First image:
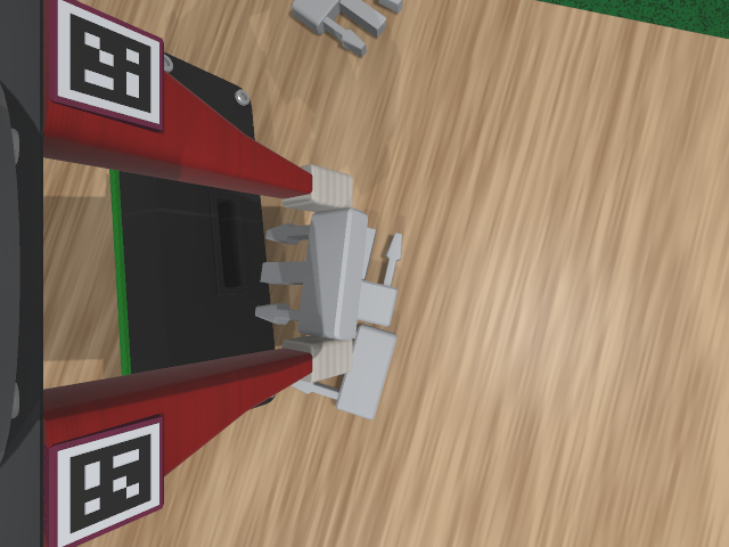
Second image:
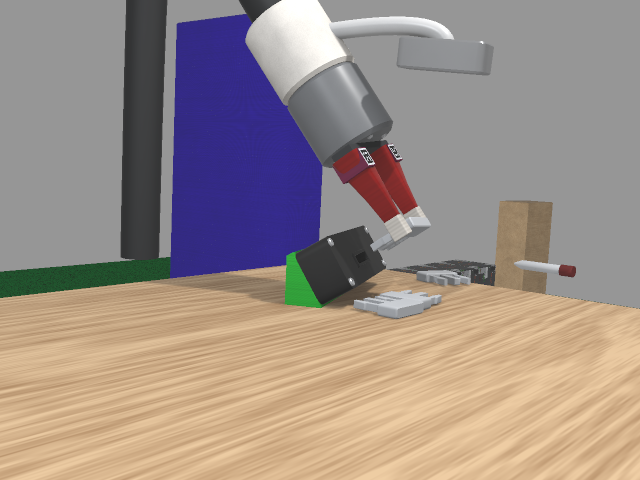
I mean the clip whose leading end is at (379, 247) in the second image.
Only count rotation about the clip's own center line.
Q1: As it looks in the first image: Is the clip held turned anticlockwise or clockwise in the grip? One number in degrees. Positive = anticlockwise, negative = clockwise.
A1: -9
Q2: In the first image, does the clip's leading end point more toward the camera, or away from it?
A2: Away
